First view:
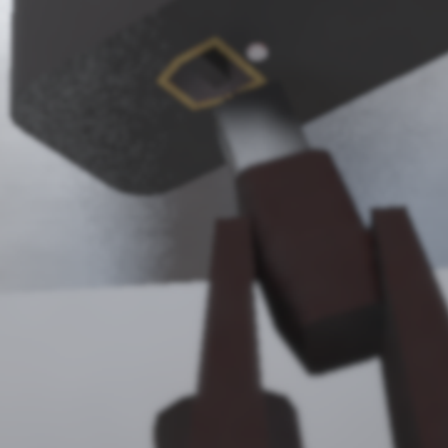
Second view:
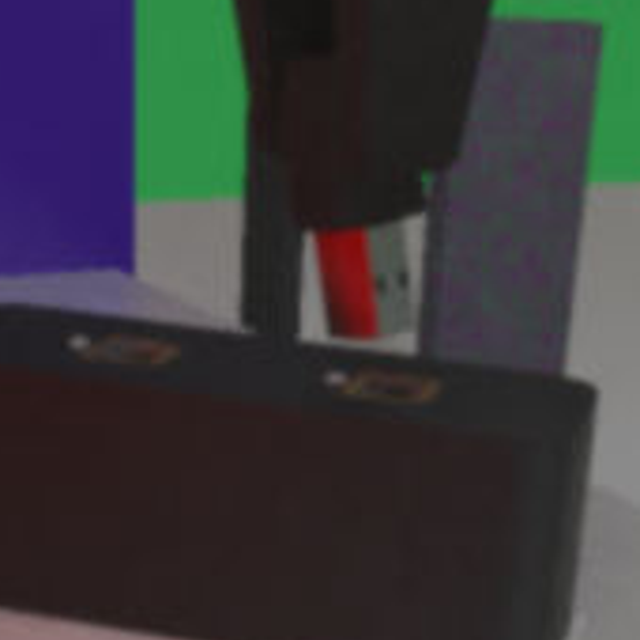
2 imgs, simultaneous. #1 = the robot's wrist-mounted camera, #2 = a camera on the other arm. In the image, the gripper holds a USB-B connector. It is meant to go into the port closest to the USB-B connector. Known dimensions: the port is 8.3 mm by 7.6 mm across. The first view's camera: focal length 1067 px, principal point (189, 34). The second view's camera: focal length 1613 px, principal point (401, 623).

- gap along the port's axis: 5.2 mm
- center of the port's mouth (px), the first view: (208, 77)
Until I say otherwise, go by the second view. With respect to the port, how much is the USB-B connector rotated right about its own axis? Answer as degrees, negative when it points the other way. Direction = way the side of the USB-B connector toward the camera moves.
-31.6
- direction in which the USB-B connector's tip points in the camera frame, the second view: [0.12, 0.93, 0.35]
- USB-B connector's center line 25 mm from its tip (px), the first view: (328, 300)
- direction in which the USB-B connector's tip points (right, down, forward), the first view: [-0.25, -0.63, 0.73]
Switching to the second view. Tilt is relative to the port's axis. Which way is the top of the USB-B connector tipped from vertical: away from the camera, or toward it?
away
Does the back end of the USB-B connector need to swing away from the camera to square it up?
No
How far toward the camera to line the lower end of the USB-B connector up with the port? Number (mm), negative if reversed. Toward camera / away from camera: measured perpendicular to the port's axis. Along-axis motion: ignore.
3.0
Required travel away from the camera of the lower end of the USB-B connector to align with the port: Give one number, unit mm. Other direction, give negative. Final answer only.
-3.0
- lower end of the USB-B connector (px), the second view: (375, 332)
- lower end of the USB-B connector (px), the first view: (248, 112)
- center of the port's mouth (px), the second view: (393, 387)
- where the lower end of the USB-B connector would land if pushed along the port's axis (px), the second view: (372, 379)
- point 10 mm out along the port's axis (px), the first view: (218, 150)
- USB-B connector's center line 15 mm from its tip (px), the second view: (357, 194)
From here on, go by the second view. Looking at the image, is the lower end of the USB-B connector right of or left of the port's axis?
left
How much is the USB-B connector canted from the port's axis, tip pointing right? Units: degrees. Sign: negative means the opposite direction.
11.2
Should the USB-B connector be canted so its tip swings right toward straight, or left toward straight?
Left
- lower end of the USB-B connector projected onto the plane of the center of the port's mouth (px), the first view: (242, 75)
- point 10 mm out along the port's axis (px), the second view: (399, 297)
